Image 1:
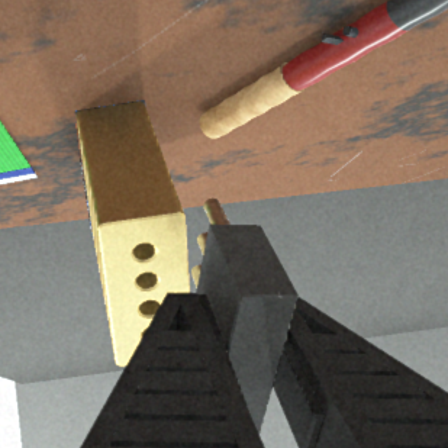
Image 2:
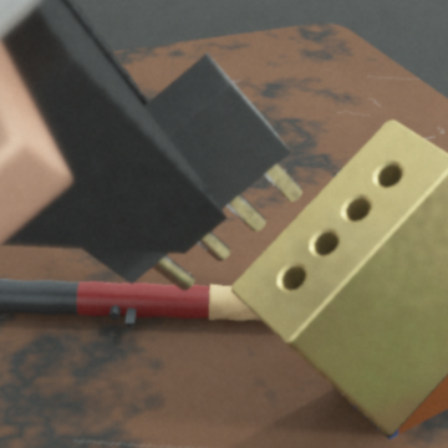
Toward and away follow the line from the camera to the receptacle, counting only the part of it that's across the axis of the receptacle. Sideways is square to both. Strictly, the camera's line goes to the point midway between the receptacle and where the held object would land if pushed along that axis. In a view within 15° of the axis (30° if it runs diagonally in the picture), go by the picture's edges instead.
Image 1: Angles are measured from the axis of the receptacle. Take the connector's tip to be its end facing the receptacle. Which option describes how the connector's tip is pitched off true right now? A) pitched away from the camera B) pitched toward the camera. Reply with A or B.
A
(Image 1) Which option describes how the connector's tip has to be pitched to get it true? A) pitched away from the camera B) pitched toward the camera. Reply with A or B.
B
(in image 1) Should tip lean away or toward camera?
toward
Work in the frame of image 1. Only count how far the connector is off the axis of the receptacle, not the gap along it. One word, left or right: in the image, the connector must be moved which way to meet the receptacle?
left
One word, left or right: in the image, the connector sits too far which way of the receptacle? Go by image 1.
right
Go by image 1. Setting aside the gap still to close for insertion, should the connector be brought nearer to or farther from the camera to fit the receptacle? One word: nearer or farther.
farther
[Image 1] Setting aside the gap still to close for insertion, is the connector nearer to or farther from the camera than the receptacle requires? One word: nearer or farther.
nearer
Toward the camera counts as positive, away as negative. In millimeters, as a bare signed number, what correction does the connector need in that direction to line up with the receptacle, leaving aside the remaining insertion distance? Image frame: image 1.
-11.1
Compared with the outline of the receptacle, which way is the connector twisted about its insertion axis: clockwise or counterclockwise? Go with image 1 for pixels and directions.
It's twisted clockwise.
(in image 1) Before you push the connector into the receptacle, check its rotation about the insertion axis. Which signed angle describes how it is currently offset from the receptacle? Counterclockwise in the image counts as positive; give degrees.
-12°
